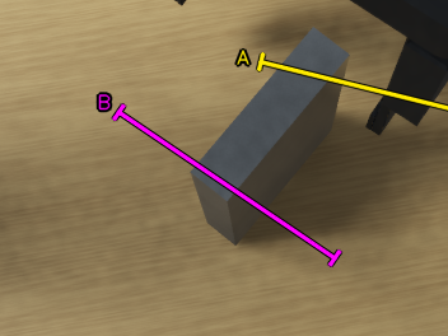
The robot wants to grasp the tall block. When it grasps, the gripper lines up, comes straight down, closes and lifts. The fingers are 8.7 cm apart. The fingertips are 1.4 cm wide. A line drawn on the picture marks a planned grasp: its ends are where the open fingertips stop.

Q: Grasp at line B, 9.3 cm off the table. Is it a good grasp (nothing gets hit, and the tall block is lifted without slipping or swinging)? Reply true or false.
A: false
